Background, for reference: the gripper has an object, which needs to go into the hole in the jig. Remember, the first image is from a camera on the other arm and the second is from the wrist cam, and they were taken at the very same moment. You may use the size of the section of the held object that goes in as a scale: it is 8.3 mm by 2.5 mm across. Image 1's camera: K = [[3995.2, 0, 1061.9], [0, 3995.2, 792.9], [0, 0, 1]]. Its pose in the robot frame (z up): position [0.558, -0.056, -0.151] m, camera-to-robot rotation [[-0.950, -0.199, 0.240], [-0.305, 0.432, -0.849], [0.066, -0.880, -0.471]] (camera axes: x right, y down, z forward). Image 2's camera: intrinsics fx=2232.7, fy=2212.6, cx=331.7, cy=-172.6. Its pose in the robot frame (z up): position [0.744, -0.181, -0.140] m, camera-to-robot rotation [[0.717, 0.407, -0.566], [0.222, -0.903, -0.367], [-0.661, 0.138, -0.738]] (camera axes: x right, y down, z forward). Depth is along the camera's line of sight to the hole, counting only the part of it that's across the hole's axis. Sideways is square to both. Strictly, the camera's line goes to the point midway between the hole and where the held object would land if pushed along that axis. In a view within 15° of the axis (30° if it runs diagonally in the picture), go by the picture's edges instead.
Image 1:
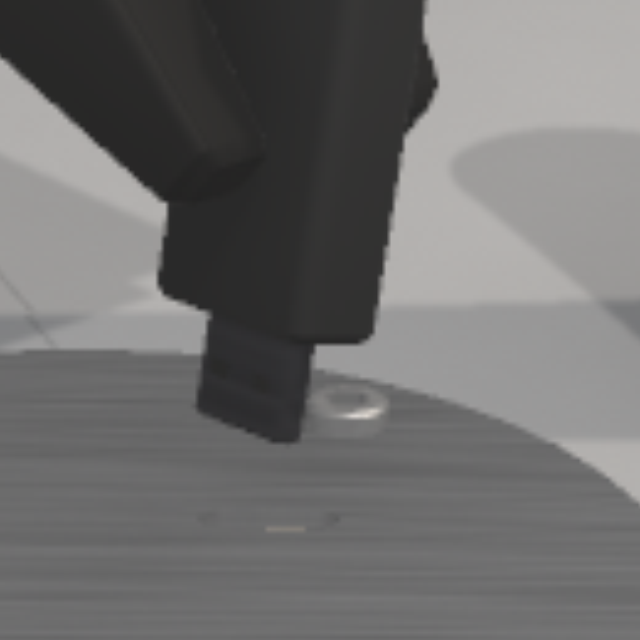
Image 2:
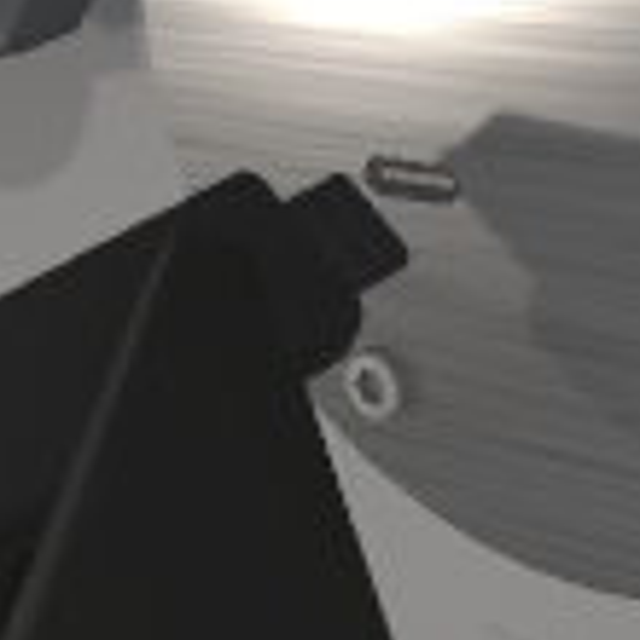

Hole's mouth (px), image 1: x=269, y=518
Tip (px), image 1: x=246, y=426
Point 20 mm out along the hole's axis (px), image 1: x=259, y=216
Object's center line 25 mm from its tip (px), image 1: x=307, y=28
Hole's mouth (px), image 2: x=410, y=180
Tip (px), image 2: x=372, y=218
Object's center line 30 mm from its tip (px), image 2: x=10, y=422
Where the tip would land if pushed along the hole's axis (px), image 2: x=425, y=196
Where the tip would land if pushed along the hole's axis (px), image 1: x=249, y=511

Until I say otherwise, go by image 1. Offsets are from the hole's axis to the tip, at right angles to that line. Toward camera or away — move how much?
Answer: 1.1 mm toward the camera.

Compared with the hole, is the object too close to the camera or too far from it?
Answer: Too far

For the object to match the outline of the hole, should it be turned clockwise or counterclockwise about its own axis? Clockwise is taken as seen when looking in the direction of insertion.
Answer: Counterclockwise

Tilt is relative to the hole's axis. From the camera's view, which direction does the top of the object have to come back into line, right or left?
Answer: Left

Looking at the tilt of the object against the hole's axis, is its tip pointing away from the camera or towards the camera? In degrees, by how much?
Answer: Towards, 10°

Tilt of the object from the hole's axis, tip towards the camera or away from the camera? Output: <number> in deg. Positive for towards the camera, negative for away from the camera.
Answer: 10

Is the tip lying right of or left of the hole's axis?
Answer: Left

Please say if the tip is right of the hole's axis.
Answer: No

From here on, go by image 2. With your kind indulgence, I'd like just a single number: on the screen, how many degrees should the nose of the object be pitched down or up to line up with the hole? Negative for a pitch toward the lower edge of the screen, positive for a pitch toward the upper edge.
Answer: -6°

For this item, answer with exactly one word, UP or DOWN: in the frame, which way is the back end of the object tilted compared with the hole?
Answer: DOWN
